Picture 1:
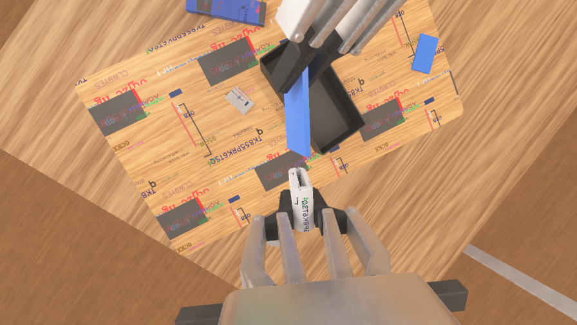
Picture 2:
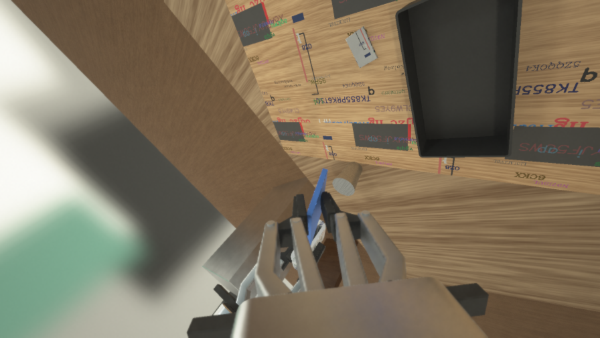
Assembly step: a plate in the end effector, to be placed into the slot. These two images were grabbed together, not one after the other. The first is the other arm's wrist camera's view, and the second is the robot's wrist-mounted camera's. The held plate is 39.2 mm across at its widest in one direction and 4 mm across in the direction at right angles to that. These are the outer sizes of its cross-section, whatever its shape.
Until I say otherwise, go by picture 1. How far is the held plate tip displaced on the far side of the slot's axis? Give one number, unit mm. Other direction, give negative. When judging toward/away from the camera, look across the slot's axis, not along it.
7.9

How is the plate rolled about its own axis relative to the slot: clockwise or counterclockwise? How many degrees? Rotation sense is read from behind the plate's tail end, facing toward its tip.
counterclockwise, 16 degrees

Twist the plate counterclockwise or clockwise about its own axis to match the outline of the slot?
clockwise

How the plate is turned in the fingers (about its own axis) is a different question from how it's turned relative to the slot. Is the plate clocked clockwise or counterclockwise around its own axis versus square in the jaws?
clockwise

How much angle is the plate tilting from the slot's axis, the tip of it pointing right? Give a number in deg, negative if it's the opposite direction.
-1

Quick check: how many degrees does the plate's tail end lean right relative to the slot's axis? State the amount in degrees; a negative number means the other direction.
1
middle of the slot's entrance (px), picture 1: (300, 176)
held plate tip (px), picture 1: (297, 151)
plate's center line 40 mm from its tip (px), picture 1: (295, 97)
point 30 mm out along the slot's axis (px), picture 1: (298, 136)
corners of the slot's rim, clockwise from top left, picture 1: (295, 169), (300, 168), (306, 186), (299, 186)
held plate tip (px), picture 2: (314, 227)
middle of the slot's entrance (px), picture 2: (309, 240)
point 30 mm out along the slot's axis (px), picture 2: (309, 229)
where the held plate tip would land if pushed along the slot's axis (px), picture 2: (314, 234)
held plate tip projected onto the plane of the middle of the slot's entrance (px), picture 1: (298, 173)
